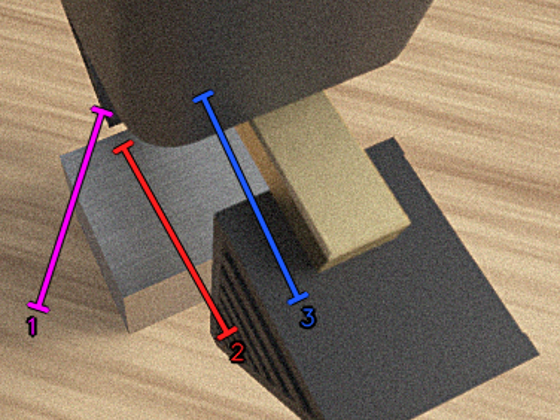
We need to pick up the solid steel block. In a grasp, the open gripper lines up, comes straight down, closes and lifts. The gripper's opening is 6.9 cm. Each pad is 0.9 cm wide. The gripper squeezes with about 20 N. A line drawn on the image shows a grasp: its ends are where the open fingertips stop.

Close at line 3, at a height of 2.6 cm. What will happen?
It's held firmly, and lifts cleanly.
